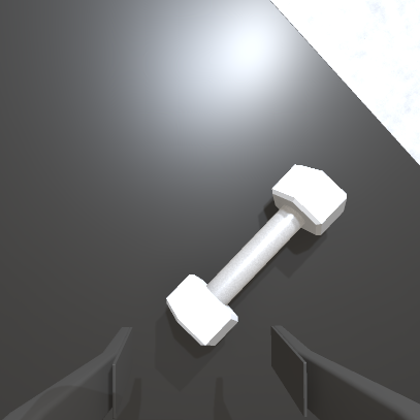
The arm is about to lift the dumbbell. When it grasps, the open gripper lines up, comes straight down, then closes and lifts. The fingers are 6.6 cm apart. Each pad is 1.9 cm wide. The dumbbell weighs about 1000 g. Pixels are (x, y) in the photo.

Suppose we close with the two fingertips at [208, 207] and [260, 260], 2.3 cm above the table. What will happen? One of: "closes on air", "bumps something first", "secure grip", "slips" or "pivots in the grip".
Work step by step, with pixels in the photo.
Way in: a finger hits the dumbbell at [256, 270].
Answer: bumps something first
